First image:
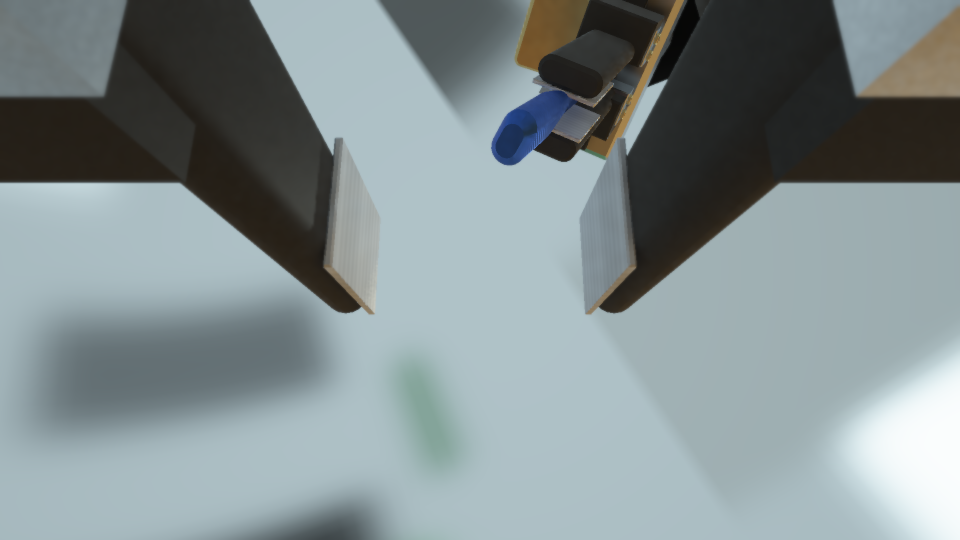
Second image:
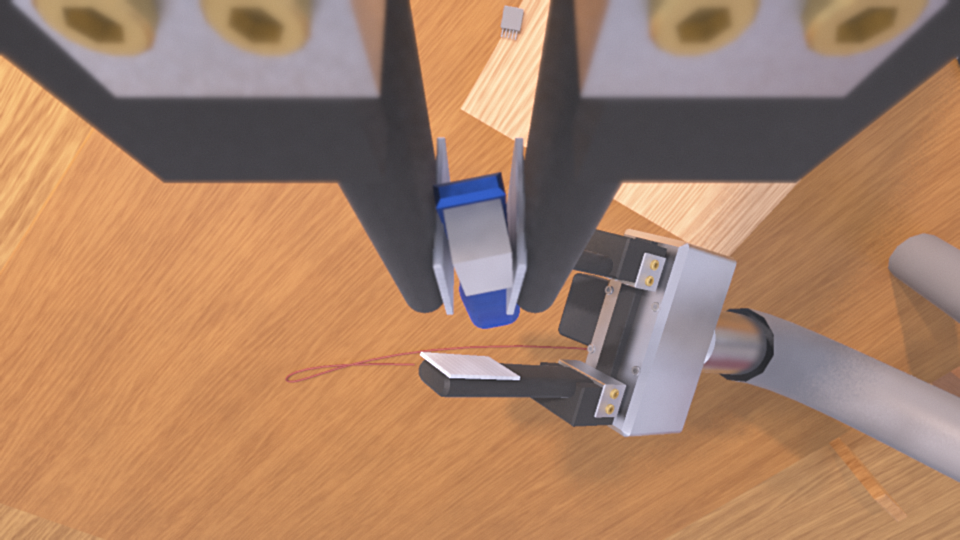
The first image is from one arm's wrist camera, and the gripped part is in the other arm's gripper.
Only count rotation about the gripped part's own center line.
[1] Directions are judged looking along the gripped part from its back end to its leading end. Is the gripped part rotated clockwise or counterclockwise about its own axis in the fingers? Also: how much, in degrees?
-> 10.4° counterclockwise
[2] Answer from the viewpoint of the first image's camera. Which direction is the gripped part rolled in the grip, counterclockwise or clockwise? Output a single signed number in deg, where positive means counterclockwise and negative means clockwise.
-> -10.4
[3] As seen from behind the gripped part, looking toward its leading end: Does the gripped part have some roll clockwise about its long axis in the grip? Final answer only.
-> no
